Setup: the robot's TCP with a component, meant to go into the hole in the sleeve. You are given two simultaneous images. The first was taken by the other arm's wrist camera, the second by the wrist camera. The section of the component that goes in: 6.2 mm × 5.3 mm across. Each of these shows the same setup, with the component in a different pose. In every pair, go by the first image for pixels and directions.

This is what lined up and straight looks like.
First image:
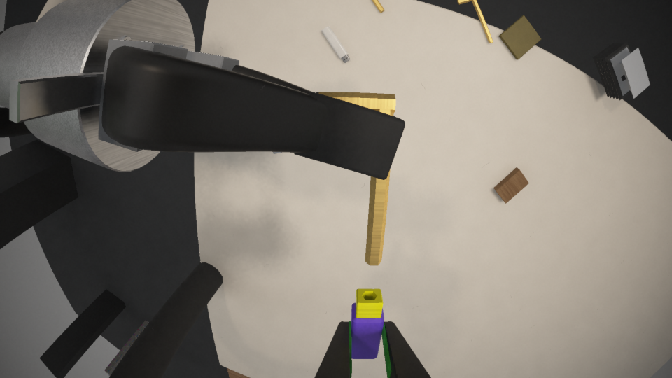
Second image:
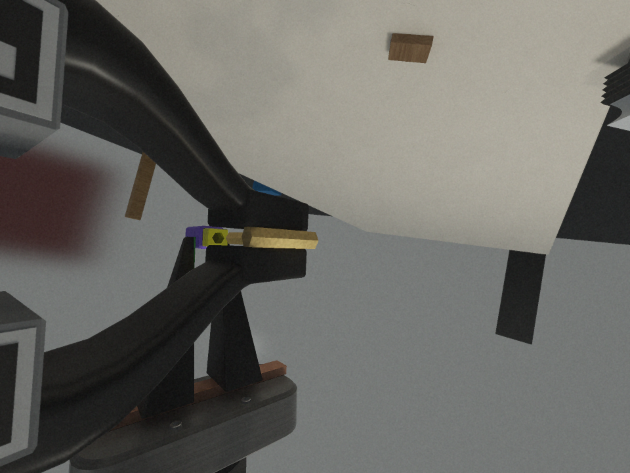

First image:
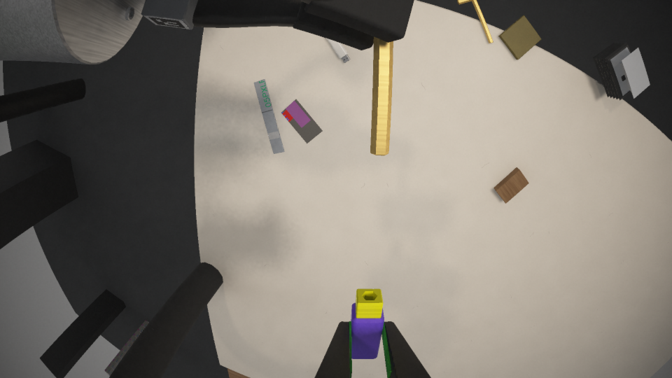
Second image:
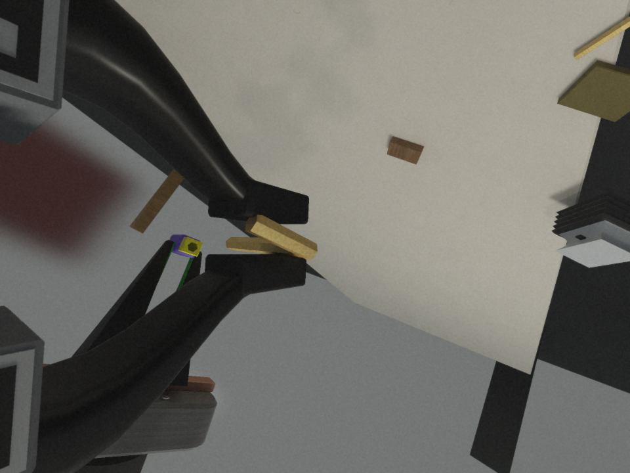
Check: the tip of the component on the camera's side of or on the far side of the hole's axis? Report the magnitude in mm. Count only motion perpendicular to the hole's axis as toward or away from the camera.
far side, 3.6 mm
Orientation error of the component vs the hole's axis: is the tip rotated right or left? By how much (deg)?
0 deg

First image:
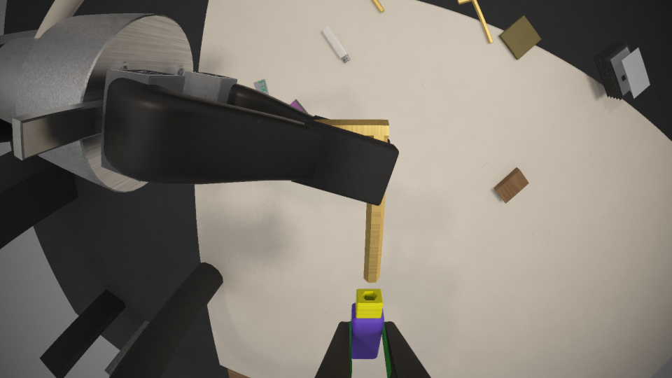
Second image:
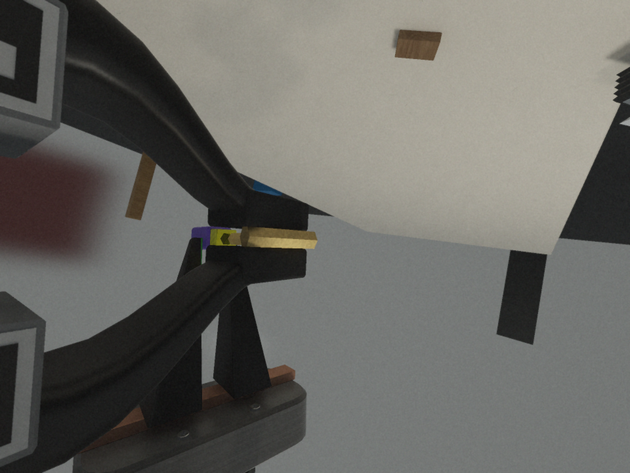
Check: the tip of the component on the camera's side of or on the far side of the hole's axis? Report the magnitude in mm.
far side, 0.1 mm
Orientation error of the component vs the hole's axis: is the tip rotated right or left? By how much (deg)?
right, 2 deg

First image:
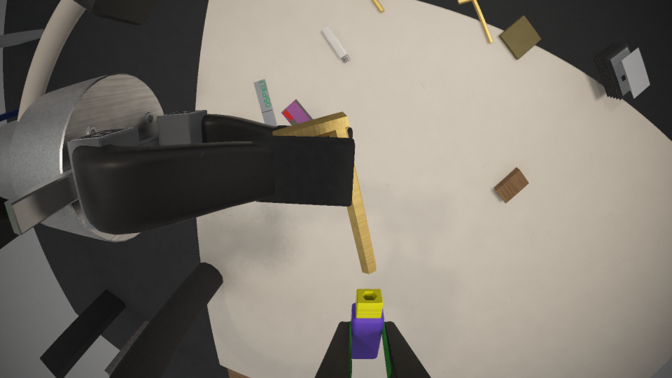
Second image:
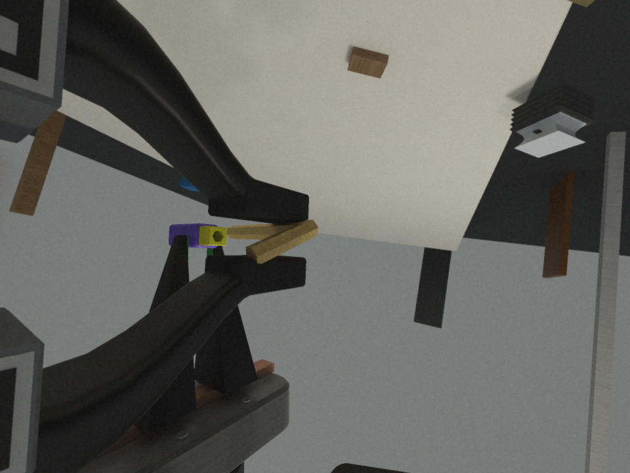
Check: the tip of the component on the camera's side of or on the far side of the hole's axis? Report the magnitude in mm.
far side, 1.7 mm
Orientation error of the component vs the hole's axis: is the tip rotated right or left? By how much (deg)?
right, 14 deg

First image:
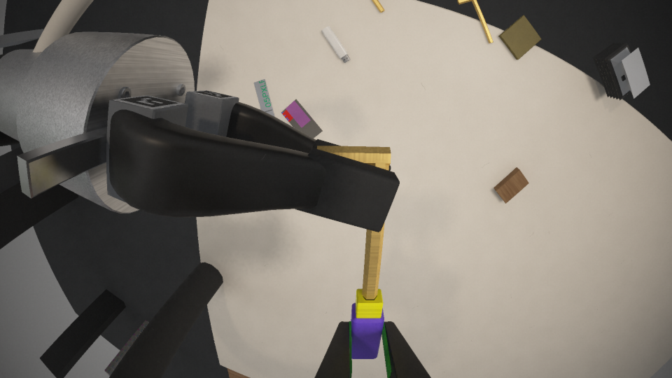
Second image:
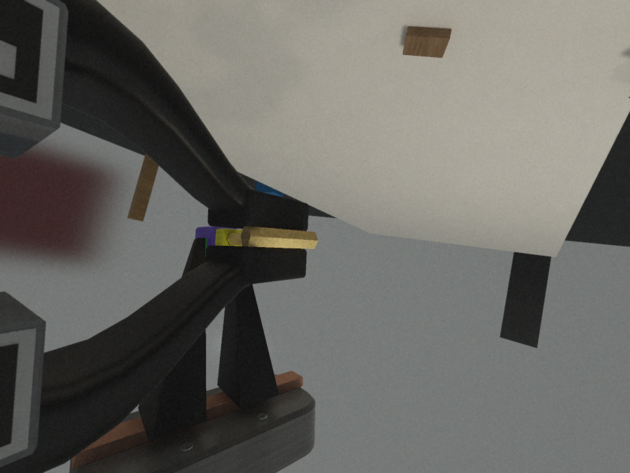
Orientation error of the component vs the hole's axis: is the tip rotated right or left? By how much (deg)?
right, 1 deg
